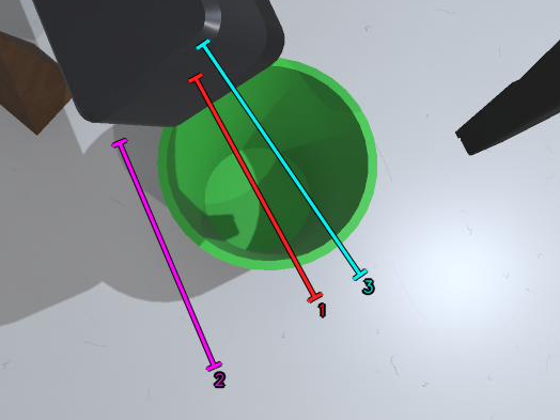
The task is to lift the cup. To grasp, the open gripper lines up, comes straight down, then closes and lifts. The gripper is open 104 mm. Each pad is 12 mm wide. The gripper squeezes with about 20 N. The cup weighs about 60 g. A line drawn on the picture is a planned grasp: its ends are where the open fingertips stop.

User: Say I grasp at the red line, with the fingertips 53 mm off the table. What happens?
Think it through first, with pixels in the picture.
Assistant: Open fingertips: (195, 77) and (315, 297)
Way in: clear.
The fingers overlap it by 23 mm from their tips.
Width at the pads: 82 mm
Once gripped, the pads press on it head-on.
Weight: about 60 g
Center of mass: (261, 184), 6 mm horizontally from the middle of where it's gripped
The pads can hold that.
Answer: It's held firmly, and lifts cleanly.
